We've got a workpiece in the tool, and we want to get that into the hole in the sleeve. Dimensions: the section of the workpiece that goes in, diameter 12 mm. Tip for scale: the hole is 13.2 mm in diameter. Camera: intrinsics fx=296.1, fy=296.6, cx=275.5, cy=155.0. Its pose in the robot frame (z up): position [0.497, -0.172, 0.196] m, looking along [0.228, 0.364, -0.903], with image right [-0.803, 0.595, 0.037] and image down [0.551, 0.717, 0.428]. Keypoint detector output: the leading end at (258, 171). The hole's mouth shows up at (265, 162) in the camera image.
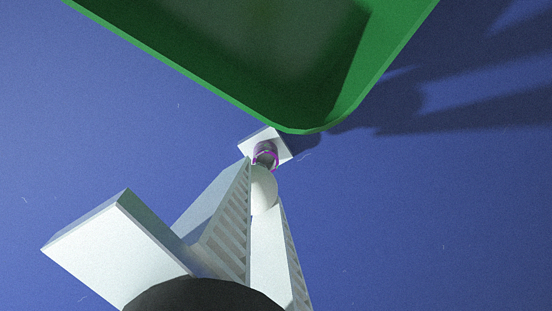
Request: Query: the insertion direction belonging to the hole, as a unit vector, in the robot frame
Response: [0.00, 0.00, -1.00]

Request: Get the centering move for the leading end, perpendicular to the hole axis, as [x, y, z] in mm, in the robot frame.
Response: [-2.4, 4.0, 0.0]

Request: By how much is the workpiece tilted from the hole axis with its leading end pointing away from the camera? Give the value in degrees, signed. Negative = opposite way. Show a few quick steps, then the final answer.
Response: Leading end at (258, 171)
30 mm back along its center line: (252, 192)
If it were straight, that would be at (257, 199)
The difference has a component of 7.3 px toward the camera
At about 1.68 px/mm, that's 7.3 / 1.68 = 4.3 mm
Its rear end leans asin(4.3 / 30) = 8° that way, so its leading end points away from the camera
=> +8

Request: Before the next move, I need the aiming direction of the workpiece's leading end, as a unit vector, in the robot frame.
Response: [0.02, 0.17, -0.99]

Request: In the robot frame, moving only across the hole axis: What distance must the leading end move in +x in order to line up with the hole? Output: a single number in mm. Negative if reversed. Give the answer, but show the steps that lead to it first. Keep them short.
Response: Move right ≈ 4.3 mm, along [-0.79, 0.62, 0.00]
Move away from the camera ≈ 1.6 mm, along [0.62, 0.79, 0.00]
x: 4.3 × -0.79 + 1.6 × 0.62 = -2.4 mm
=> -2.4

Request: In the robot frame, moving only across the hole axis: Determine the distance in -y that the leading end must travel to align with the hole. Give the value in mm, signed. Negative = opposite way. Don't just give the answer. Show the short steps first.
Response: Move right ≈ 4.3 mm, along [-0.79, 0.62, 0.00]
Move away from the camera ≈ 1.6 mm, along [0.62, 0.79, 0.00]
y: 4.3 × 0.62 + 1.6 × 0.79 = 3.9 mm
=> -3.9
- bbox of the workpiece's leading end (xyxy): [249, 162, 268, 180]
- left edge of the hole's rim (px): (255, 162)
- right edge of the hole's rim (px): (275, 162)
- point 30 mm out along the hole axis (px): (266, 186)
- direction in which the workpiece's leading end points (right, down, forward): [0.05, -0.29, 0.96]
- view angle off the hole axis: 27 deg
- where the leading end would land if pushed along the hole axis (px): (259, 160)
